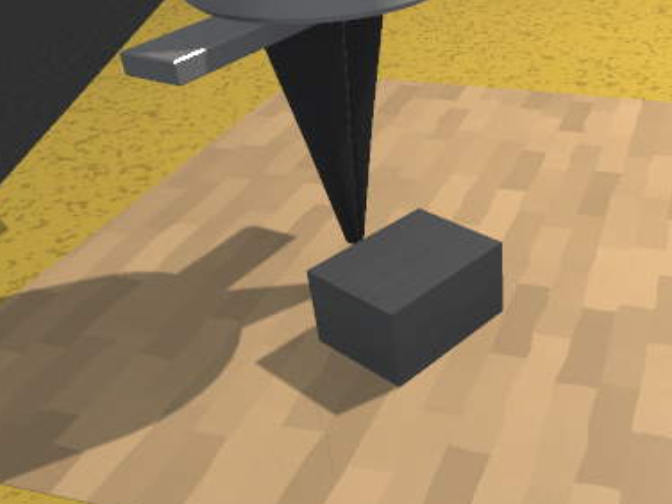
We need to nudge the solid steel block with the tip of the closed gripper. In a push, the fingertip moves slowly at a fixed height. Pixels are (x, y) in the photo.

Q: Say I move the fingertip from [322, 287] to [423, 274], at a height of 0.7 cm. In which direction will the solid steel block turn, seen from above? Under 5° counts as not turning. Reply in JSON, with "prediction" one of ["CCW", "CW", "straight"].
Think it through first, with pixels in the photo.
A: In the photo, it goes mostly right.
The center of mass is at [410, 291]. Projected to the push's height, it's at [411, 307].
The push's line passes above the center of mass.
Pushing right, above the center of mass, turns it clockwise.
Answer: {"prediction": "CW"}
